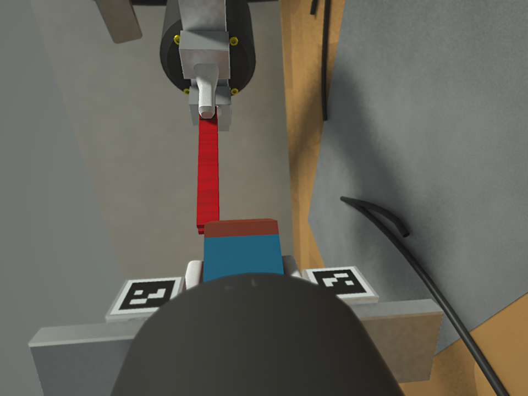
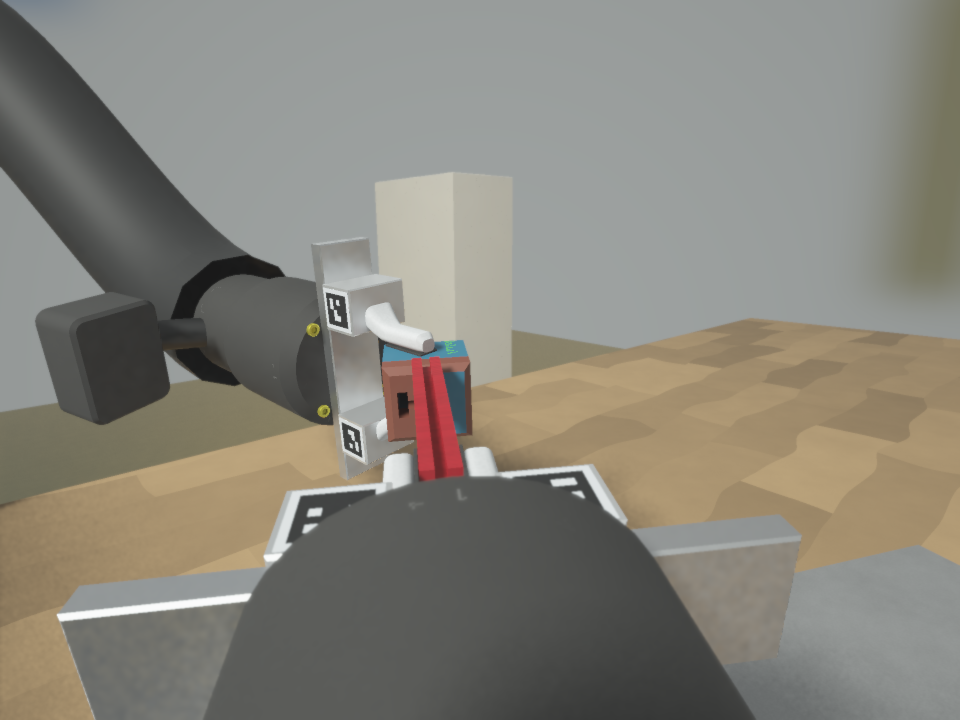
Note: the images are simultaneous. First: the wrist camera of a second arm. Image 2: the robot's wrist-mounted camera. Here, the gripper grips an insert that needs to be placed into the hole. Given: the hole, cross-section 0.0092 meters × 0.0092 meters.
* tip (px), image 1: (208, 229)
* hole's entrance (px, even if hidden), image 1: (239, 227)
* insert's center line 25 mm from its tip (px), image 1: (208, 180)
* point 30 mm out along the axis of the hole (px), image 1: (236, 167)
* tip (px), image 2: (426, 370)
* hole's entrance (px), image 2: (411, 404)
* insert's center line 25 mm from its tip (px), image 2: (430, 401)
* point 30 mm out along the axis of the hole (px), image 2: (413, 448)
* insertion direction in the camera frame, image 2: [-0.12, -0.33, 0.94]
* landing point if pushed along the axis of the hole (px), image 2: (425, 367)
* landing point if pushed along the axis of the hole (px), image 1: (208, 234)
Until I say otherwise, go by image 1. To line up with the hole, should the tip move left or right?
right
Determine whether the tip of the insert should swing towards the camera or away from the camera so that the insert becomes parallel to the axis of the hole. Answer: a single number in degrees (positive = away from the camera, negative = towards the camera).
1
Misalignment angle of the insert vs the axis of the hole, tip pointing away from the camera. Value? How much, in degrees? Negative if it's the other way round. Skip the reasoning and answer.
-1
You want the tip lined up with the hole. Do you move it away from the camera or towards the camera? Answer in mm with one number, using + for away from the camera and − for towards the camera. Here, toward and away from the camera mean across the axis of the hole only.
-6
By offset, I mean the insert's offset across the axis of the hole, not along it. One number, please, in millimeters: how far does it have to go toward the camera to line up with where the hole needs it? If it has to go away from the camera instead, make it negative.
+6 mm
